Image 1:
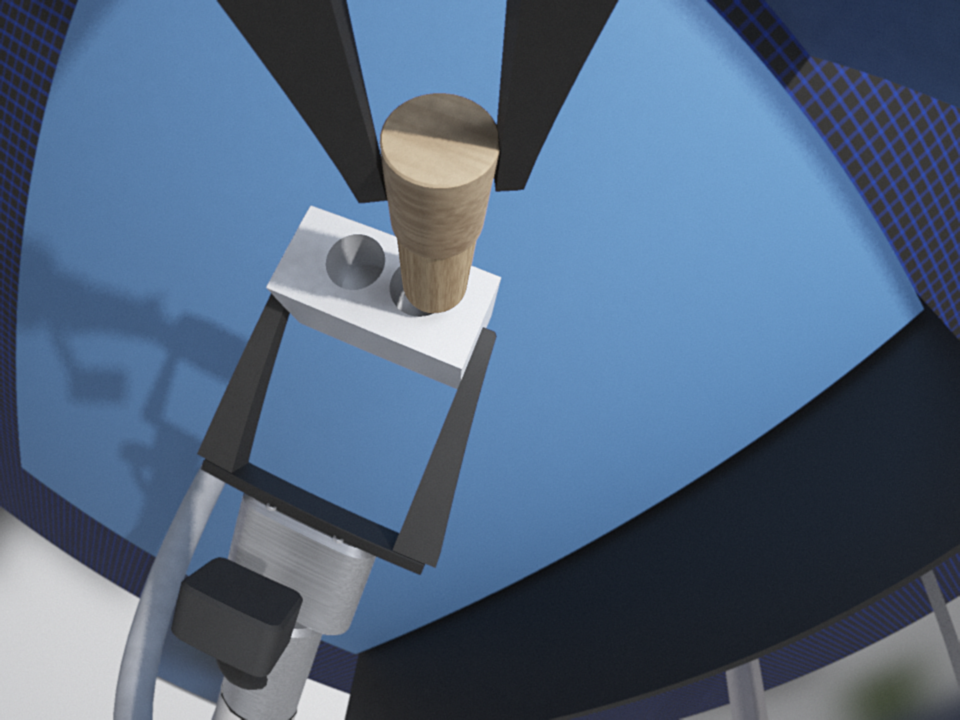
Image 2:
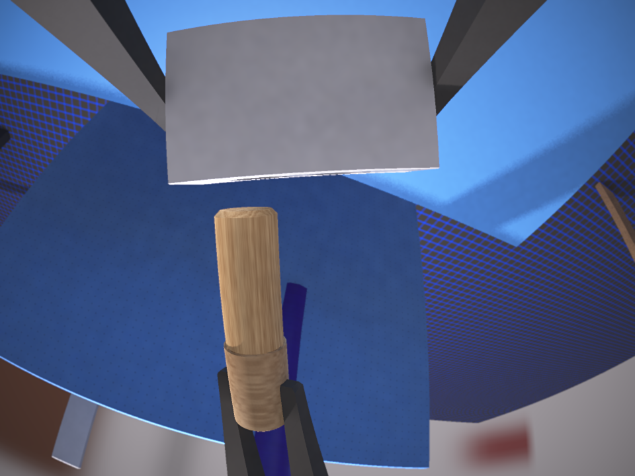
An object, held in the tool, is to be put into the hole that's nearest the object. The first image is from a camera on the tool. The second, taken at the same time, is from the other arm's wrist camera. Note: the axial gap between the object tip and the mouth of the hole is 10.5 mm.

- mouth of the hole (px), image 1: (420, 286)
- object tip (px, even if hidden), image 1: (435, 284)
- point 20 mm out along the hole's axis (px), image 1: (417, 266)
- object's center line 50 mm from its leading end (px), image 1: (437, 219)
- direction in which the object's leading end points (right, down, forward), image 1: [-0.09, 0.21, 0.97]
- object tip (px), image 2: (245, 209)
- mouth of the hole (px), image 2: (261, 178)
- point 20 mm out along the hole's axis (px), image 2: (265, 234)
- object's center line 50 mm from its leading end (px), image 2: (254, 338)
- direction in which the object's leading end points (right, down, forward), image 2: [-0.02, -0.99, -0.17]
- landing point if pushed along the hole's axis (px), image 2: (243, 179)
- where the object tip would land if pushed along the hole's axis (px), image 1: (435, 294)
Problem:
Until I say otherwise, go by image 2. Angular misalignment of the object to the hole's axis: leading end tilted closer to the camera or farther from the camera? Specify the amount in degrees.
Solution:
closer, 1 deg
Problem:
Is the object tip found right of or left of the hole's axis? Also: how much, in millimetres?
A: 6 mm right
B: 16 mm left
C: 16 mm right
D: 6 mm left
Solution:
D
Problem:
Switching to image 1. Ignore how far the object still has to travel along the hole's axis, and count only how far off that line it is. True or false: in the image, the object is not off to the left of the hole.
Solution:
True
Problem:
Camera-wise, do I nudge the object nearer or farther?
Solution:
farther
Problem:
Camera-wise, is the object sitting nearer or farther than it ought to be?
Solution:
nearer
